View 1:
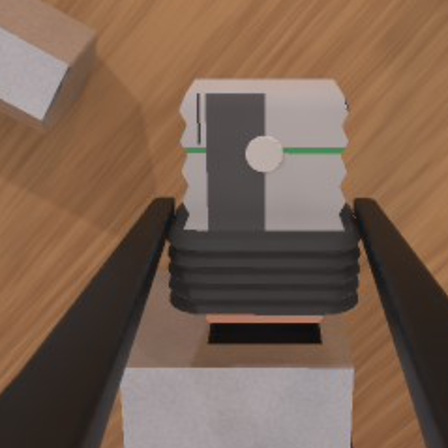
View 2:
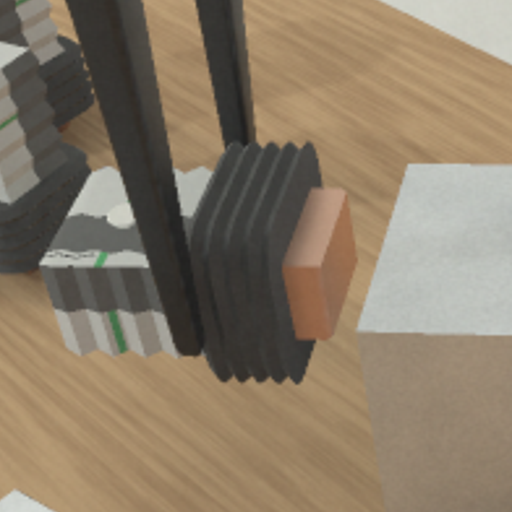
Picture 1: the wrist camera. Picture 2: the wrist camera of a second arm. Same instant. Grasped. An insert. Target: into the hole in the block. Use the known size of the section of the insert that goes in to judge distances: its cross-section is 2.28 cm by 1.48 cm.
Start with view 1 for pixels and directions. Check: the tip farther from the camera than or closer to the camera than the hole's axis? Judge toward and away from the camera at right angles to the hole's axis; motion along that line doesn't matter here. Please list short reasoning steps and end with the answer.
View 1: tip at (264, 306), hole at (264, 325)
View 2: tip at (340, 263), hole at (401, 308)
Let g be the gap along the axis, d the offset away from view 1's camera, and s the offset to the right in view 1
s ≈ -0.2 mm
In view 1 it looks 3.8 mm out along the axis: 0.88 g + 0.48 d = 3.8
In view 2 it looks -7.2 mm across the axis (down is positive): 0.8 d - 0.6 s = -7.2
Solving: g = 9.3 mm, d = -9.2 mm
Answer: closer

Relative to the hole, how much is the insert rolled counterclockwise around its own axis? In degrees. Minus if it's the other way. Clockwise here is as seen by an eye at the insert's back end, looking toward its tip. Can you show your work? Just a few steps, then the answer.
Across its tip, its midline runs from (211, 306) to (316, 306)
Matched to the hole, that would run from (211, 306) to (316, 306)
So it's rolled about 0°
Answer: 0

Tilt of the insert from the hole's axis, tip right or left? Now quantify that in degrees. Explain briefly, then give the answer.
Tip at (264, 306)
30 mm back along its center line: (264, 167)
If it were straight, that would be at (264, 167)
The difference has a component of 0.3 px left
At about 5.16 px/mm, that's 0.3 / 5.16 = 0.1 mm
Its back end leans asin(0.1 / 30) = 0° that way
Answer: 0 deg

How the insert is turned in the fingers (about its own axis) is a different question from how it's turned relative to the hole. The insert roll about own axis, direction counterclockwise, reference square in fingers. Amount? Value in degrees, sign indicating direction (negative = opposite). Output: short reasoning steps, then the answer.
Across its tip, its midline runs from (211, 306) to (316, 306)
Square in the fingers, that would run from (211, 306) to (316, 306)
So it's rolled about 0°
Answer: 0
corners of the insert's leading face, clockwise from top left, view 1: (214, 291), (313, 291), (318, 322), (209, 322)
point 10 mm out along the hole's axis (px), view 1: (265, 284)
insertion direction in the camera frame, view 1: [0.00, 0.96, 0.30]
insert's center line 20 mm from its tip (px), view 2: (224, 261)
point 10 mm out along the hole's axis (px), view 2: (344, 306)
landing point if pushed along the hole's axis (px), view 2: (395, 264)
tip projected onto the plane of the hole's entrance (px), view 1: (263, 346)
